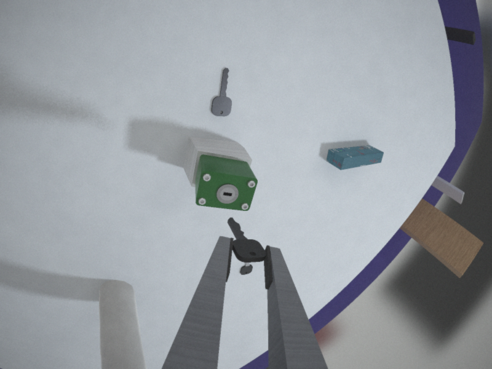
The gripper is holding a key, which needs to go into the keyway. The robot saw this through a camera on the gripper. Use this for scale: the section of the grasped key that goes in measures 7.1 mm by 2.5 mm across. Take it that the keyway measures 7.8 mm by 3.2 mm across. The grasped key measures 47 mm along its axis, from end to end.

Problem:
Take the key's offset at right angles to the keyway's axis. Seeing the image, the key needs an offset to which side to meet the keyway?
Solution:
The right
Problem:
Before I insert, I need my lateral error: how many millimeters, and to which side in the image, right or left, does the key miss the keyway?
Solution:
3 mm, left
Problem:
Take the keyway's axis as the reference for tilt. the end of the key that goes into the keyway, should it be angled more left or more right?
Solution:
right
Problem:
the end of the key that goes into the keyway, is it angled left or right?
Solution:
left
